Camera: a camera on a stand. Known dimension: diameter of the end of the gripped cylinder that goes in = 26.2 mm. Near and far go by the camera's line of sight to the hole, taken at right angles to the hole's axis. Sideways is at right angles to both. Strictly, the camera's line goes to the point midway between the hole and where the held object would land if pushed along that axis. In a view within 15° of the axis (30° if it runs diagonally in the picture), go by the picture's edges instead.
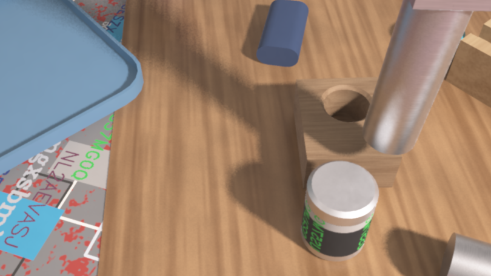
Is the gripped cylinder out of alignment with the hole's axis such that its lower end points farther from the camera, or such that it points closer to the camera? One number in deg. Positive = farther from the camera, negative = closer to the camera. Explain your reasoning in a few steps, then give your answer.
If it were straight, the gripped cylinder would be seen about 43° from end-on
It's seen about 45° from end-on
Its top leans 45 - 43 = 2° farther from the camera, so its lower end points closer to the camera
Answer: -2
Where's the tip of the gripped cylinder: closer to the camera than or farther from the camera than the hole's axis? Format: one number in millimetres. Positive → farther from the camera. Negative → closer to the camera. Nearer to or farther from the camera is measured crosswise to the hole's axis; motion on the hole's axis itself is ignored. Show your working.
Lower end at (388, 134), hole at (347, 103)
Gap along the axis ≈ 20.3 mm
Pushed straight in, it lands at (381, 160)
Its miss has a component of 48.2 px closer to the camera
Scale that way ≈ 1.32 px/mm
Offset = 48.2 / 1.32 = 36.5 mm
Answer: -36.5
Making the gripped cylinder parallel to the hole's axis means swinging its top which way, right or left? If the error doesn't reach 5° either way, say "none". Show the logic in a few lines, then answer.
Lower end at (388, 134)
50 mm back along its center line: (417, 57)
If it were straight, that would be at (411, 58)
The difference has a component of 6.2 px right
At about 2.46 px/mm, that's 6.2 / 2.46 = 2.5 mm
Its top leans asin(2.5 / 50) = 3° that way, so its lower end points left
Answer: none
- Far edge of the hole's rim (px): (351, 87)
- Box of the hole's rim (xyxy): [324, 87, 371, 119]
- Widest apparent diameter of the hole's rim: 47 px
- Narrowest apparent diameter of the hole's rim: 32 px
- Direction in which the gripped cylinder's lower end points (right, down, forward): [-0.01, 0.68, 0.73]
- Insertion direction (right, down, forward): [0.05, 0.67, 0.74]
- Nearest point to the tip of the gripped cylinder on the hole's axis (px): (352, 77)
